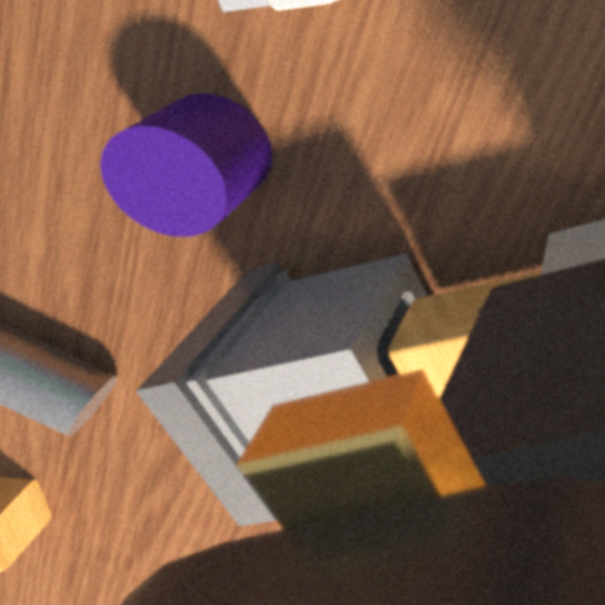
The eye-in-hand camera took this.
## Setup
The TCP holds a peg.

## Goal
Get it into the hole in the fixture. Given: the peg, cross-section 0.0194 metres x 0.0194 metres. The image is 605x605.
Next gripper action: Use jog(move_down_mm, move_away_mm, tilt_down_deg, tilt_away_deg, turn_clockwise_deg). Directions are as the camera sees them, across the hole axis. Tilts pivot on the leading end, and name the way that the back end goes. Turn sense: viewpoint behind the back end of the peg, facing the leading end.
jog(-0.1, 0.2, 0, 0, 0)
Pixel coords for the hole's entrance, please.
(411, 354)
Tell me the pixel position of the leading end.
(418, 353)
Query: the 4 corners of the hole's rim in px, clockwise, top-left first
(408, 289), (442, 356), (415, 424), (375, 351)
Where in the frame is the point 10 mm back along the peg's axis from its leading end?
(457, 345)
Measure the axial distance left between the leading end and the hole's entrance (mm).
1.8 mm
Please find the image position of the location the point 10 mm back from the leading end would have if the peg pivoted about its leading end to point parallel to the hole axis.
(457, 345)
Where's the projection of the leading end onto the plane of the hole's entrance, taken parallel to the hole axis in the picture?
(411, 355)
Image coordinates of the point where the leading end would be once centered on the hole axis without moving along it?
(418, 353)
